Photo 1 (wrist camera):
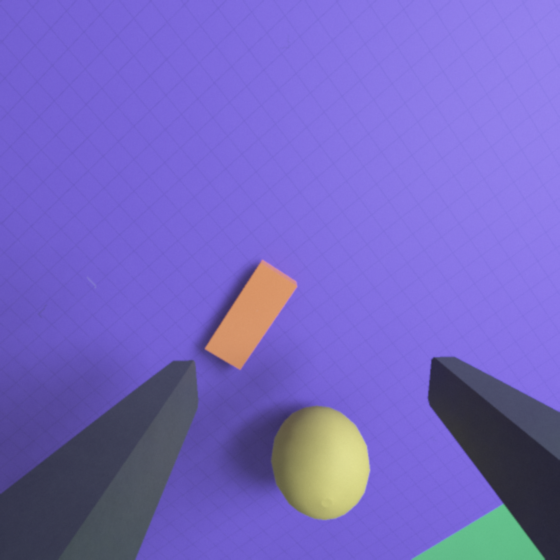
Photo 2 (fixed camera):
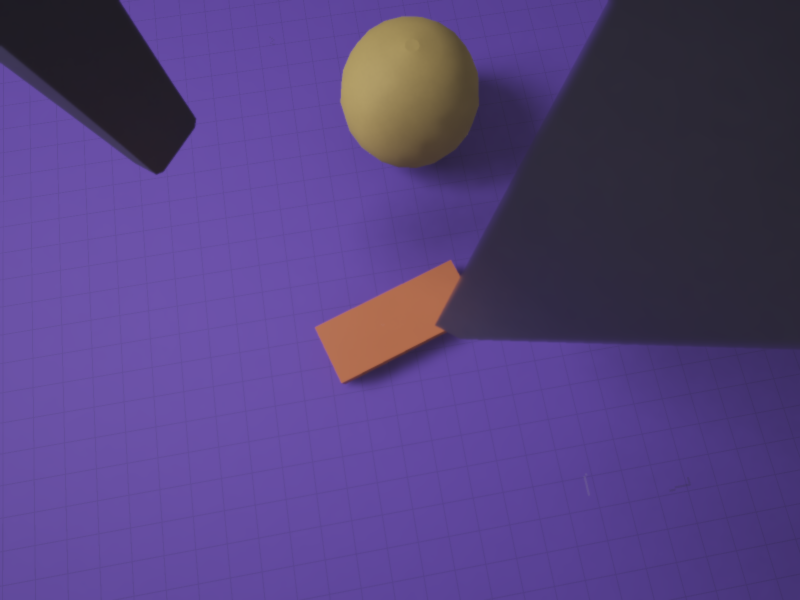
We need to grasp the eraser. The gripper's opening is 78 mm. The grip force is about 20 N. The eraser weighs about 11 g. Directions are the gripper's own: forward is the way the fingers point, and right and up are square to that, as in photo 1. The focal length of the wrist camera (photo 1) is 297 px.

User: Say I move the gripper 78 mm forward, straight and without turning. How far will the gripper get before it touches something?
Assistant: About 56 mm

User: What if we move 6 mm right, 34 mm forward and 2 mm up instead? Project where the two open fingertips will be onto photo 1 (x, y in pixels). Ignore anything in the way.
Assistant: (230, 338) and (405, 335)

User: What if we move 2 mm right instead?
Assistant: (204, 382) and (436, 379)

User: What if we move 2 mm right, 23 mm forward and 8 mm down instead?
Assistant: (217, 370) and (404, 367)

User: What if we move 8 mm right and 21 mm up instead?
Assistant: (218, 322) and (460, 319)
